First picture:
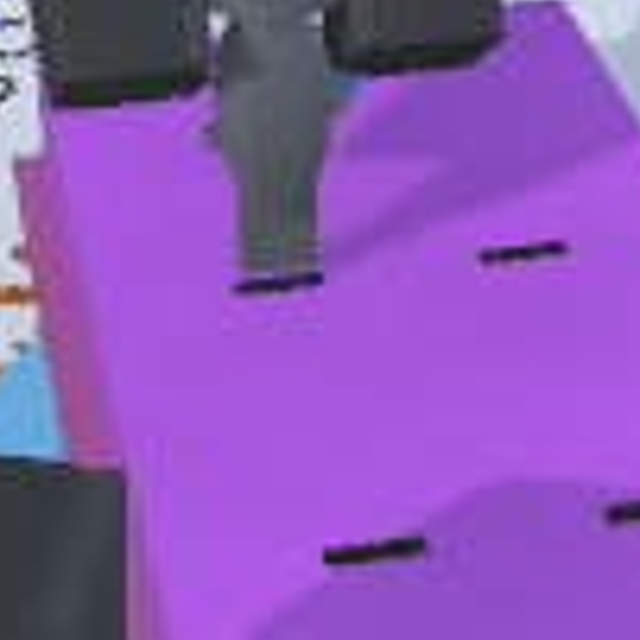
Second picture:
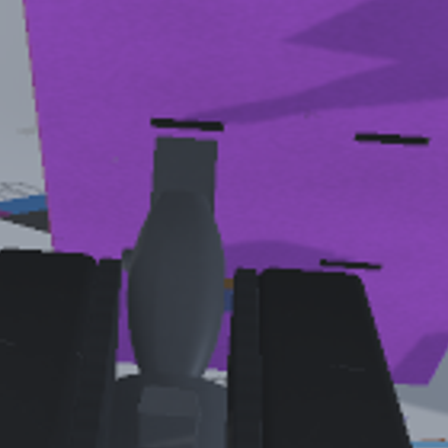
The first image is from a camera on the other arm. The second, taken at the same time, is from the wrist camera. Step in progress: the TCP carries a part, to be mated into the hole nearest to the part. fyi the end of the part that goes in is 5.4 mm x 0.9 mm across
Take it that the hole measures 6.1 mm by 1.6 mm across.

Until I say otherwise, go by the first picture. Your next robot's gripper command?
It's lined up and straight, so slide it straight in.
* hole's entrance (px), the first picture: (279, 283)
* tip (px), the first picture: (278, 267)
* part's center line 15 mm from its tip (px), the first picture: (272, 77)
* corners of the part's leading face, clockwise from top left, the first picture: (239, 268), (315, 259), (317, 265), (241, 274)
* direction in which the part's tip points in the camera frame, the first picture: [0.00, 0.92, 0.40]
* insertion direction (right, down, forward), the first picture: [0.00, 0.92, 0.40]
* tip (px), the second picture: (186, 139)
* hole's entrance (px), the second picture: (187, 124)
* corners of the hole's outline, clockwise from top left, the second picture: (152, 118), (223, 123), (222, 131), (152, 126)
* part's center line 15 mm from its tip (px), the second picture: (175, 310)
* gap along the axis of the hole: 1.4 mm
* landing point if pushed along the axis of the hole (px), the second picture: (187, 124)
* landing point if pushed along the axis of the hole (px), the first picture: (279, 283)

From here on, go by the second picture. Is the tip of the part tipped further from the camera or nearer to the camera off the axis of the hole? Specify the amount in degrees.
0.0 degrees
